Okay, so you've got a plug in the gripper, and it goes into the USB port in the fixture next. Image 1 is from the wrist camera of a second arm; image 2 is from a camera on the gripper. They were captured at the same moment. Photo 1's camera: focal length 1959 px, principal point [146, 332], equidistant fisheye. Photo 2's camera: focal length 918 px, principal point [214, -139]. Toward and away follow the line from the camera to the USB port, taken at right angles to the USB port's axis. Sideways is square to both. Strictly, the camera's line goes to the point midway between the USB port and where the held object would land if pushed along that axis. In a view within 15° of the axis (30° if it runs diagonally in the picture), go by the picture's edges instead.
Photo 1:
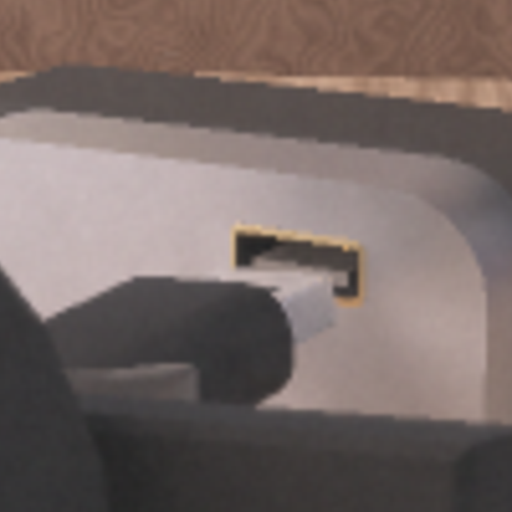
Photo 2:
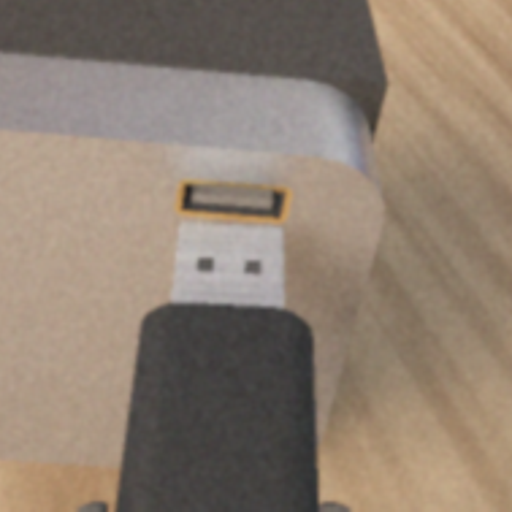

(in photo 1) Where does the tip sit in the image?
[277, 294]
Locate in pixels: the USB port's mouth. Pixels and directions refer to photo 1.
[296, 265]
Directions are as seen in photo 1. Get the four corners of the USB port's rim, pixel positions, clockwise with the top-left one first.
[236, 230], [358, 248], [357, 300], [236, 281]
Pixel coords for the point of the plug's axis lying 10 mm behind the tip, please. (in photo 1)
[216, 327]
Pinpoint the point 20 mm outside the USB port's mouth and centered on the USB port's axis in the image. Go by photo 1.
[184, 325]
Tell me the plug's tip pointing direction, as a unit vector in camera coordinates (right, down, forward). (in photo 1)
[0.56, -0.29, 0.77]
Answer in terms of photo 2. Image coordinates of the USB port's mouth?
[233, 200]
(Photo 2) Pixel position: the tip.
[231, 236]
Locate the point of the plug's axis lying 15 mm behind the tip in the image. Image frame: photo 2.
[225, 358]
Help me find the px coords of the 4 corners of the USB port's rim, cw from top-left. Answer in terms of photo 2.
[183, 182], [287, 190], [281, 219], [180, 210]
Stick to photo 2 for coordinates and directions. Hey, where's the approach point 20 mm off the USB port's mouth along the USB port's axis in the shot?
[236, 359]
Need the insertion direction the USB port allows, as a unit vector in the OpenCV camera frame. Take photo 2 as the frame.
[0.00, -0.47, 0.88]
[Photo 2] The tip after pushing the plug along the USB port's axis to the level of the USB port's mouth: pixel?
[230, 211]
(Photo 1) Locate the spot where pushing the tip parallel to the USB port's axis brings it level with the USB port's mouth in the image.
[295, 284]
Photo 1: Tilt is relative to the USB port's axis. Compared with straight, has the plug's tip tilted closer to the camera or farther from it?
Closer to the camera.
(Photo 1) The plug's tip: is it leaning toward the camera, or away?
toward
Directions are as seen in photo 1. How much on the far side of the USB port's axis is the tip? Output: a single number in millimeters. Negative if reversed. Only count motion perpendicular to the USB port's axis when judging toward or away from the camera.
+1.1
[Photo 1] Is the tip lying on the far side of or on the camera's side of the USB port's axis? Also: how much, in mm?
1.1 mm to the far side
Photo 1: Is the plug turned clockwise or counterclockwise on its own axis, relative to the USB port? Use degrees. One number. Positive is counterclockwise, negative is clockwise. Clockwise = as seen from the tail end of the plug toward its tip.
+6
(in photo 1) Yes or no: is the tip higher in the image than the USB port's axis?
No
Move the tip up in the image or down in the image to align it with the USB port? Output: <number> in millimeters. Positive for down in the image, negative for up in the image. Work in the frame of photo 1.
-1.5
